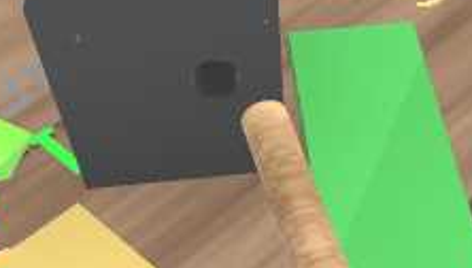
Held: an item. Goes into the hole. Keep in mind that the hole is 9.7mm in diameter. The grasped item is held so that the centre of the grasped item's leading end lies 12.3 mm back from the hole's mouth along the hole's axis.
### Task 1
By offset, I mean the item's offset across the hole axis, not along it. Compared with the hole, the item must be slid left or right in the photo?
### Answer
Left

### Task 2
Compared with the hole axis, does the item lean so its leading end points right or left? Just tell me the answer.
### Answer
left

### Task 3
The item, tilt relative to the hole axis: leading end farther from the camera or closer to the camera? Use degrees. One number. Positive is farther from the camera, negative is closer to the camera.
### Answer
-5

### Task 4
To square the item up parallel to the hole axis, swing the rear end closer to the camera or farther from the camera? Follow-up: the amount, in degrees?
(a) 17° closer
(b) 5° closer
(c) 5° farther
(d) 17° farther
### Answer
b
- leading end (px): [263, 115]
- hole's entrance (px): [215, 79]
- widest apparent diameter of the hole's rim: 49 px
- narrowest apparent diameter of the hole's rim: 37 px
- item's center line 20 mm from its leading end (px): [294, 198]
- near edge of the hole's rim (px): [213, 60]
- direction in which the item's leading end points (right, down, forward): [-0.31, -0.82, 0.47]
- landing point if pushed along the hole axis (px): [257, 71]
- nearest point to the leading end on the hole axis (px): [219, 123]
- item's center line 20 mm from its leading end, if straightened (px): [273, 195]
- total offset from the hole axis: 8 mm
